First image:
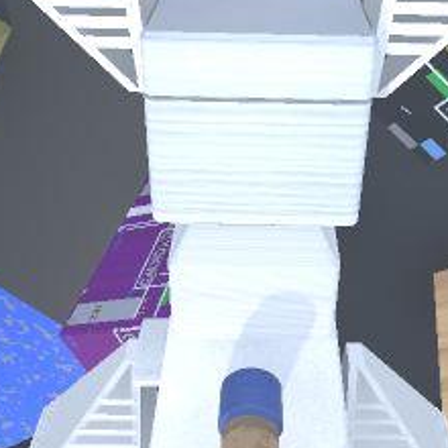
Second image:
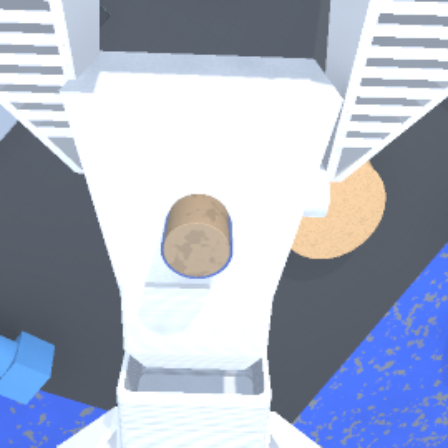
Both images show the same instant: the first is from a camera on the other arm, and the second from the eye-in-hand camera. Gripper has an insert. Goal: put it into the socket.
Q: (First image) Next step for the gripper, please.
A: It's lined up and straight, so guide it straight in.
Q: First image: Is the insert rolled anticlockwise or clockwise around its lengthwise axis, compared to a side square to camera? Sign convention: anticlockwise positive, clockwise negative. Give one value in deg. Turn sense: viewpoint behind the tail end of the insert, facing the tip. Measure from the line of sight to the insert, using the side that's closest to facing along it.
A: 0.0
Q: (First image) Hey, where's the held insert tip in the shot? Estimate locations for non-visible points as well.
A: (255,195)
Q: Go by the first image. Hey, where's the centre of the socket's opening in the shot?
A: (256,178)
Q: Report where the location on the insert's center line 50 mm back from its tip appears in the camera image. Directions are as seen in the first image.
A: (251,374)
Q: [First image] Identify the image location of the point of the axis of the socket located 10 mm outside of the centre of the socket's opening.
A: (255,220)
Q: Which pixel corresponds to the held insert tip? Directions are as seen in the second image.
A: (196,339)
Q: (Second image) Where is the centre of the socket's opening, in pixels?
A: (196,351)
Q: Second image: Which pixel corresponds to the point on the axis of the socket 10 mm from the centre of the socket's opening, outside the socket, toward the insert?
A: (197,320)
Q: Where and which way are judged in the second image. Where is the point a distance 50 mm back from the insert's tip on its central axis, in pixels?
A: (201,151)
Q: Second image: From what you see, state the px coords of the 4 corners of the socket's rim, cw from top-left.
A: (137,314), (257,317), (265,395), (122,391)
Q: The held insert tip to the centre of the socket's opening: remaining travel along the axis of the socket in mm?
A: 3.8 mm
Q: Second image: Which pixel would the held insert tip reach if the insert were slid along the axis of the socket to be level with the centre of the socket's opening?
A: (196,351)
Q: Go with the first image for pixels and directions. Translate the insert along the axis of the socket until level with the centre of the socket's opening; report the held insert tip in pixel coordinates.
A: (256,178)
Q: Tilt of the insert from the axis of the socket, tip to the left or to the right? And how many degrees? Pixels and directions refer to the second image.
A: 0.0 deg
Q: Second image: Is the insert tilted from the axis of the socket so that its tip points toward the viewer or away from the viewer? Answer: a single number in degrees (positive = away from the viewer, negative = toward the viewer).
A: 0.0
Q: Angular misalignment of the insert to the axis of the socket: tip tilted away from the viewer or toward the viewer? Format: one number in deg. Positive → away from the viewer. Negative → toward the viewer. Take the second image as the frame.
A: 0.0
